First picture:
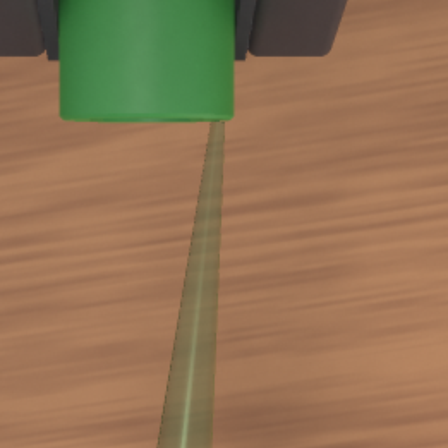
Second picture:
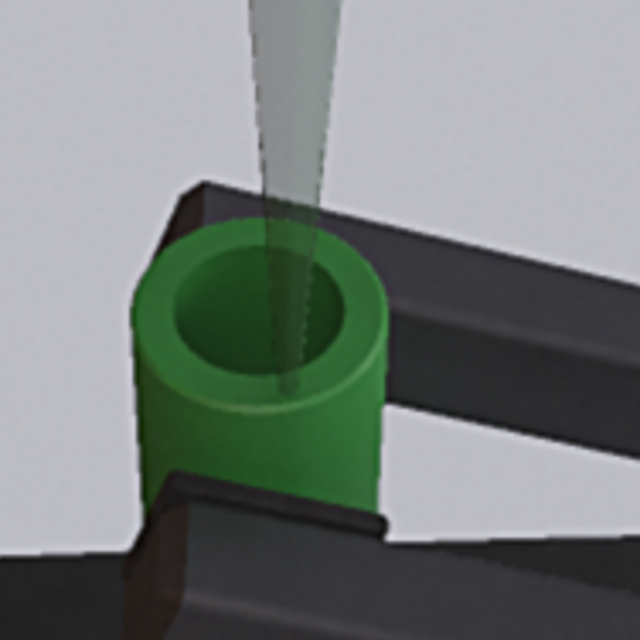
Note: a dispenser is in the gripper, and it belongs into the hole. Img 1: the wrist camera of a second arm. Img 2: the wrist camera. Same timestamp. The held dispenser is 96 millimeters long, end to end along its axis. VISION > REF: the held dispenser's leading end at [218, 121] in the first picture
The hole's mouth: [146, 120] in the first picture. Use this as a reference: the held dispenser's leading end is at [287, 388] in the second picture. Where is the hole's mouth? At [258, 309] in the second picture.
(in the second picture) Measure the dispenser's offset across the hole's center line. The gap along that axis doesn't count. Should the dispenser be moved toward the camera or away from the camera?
away from the camera
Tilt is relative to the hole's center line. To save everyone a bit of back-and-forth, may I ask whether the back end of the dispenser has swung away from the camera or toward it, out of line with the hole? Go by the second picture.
Away
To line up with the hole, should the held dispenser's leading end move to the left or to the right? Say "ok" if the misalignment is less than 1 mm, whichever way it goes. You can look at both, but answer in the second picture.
left
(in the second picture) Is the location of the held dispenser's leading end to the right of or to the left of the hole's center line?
right
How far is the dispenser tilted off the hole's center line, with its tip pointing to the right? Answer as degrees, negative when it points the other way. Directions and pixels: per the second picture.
-1
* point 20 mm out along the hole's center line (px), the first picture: [146, 294]
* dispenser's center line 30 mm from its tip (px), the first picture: [191, 384]
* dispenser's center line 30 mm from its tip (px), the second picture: [293, 74]
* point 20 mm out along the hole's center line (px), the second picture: [257, 126]
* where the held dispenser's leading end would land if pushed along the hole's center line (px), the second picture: [287, 390]
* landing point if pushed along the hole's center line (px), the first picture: [218, 119]
